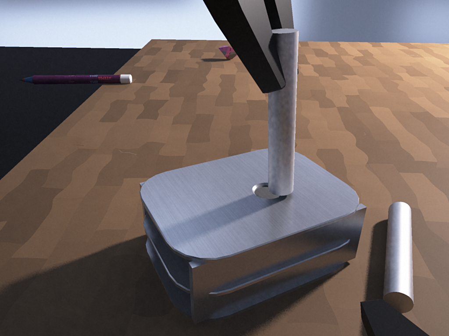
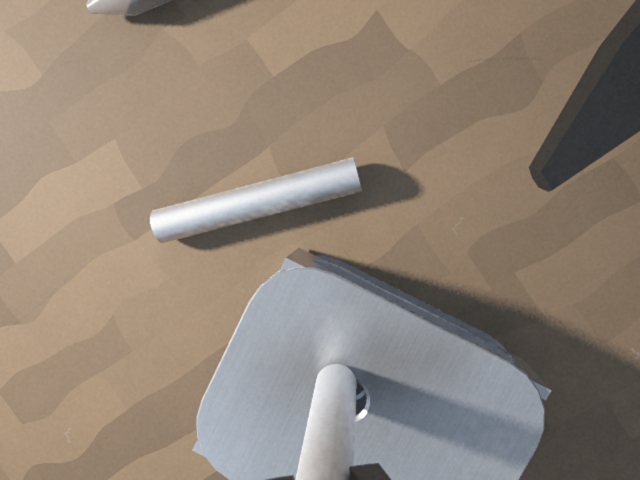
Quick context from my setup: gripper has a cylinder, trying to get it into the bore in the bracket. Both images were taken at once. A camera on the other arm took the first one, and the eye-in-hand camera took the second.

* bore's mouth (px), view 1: (267, 190)
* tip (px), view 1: (280, 189)
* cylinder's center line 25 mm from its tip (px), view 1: (281, 133)
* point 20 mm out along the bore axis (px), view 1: (270, 147)
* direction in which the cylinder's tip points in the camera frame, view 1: [0.05, 0.88, 0.46]
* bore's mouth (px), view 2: (345, 399)
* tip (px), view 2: (336, 383)
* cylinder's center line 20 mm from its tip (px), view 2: (332, 419)
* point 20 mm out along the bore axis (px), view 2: (341, 432)
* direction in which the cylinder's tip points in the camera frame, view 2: [0.07, -0.16, 0.99]
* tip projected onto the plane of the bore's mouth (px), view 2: (336, 381)
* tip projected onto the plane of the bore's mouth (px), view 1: (280, 191)

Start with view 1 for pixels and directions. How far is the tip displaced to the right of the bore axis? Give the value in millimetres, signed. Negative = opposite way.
5.4

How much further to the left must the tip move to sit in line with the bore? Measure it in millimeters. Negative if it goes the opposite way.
5.4

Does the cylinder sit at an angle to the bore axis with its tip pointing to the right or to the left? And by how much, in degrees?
4° right

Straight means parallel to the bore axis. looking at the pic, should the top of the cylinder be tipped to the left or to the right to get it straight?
right

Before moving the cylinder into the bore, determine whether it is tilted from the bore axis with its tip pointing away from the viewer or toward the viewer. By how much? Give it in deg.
1° toward

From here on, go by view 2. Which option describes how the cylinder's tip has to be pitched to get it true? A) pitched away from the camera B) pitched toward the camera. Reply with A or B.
A
